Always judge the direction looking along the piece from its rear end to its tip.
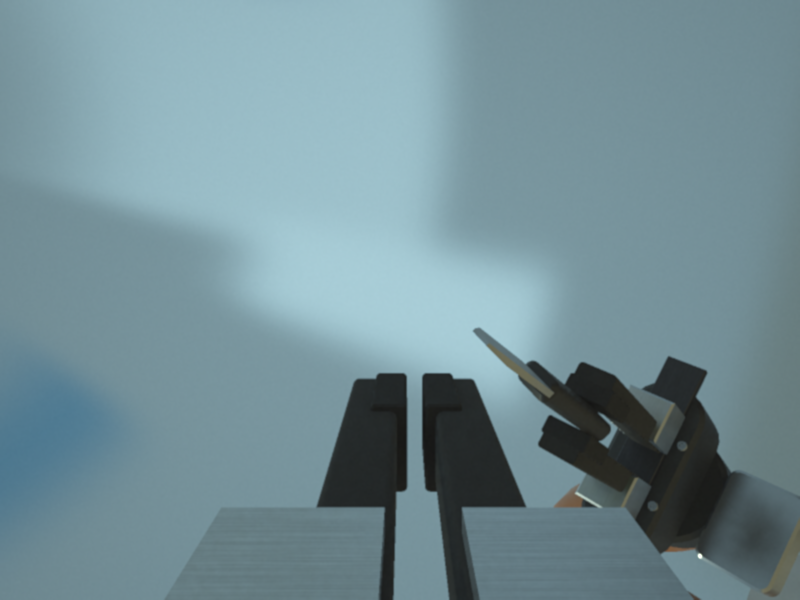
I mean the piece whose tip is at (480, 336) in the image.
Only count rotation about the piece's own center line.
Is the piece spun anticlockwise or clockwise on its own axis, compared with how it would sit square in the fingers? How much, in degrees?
anticlockwise, 18°
